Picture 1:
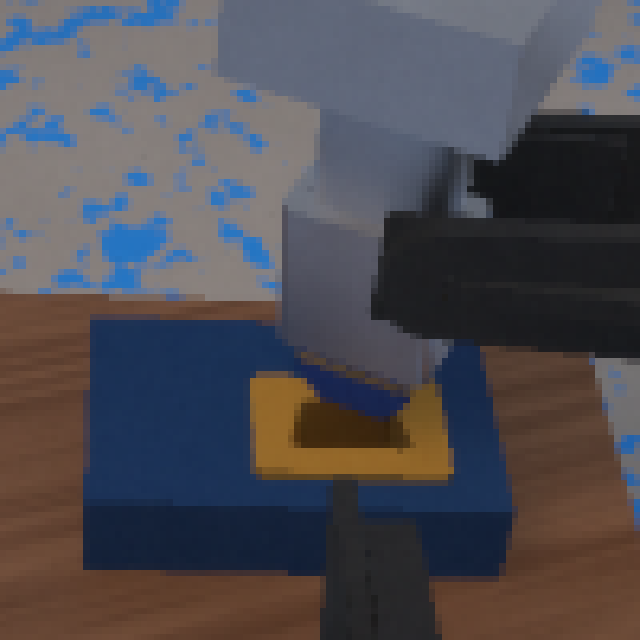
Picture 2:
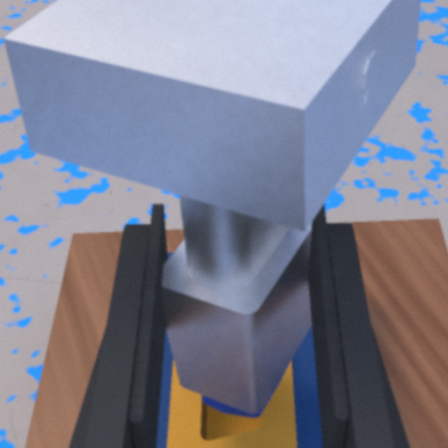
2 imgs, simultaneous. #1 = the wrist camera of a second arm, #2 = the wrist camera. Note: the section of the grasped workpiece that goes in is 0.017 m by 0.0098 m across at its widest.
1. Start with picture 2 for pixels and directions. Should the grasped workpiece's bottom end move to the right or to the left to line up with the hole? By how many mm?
3.4 mm left
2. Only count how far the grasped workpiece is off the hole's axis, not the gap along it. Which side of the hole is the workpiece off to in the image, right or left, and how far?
Right, 3.4 mm
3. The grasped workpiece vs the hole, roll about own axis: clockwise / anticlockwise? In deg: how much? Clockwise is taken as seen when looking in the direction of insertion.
27° clockwise
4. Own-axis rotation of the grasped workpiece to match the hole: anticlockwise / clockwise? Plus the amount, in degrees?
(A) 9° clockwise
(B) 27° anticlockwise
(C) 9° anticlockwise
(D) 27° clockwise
B
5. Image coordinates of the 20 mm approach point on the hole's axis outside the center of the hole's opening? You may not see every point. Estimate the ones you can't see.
(224, 313)
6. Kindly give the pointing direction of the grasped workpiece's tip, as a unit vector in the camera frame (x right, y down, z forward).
[0.04, 0.80, 0.60]
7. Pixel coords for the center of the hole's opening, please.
(232, 395)
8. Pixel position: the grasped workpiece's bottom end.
(252, 392)
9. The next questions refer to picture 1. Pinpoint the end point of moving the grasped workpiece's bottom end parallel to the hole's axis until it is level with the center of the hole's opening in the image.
(356, 408)
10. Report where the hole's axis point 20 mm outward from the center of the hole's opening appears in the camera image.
(365, 314)
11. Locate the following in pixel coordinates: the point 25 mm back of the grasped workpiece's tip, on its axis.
(379, 255)
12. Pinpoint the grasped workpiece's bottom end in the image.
(358, 395)
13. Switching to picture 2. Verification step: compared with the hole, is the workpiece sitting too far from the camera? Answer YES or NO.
NO
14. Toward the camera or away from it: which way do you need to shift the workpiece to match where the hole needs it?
Away
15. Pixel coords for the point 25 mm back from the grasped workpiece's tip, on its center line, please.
(245, 284)
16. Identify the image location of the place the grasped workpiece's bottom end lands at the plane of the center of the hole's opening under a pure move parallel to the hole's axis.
(252, 401)
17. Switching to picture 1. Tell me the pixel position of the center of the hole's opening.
(349, 424)
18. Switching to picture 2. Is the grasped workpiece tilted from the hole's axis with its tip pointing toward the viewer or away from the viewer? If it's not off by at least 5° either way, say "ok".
ok
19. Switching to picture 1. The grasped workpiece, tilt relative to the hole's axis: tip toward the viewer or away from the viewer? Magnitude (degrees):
0°
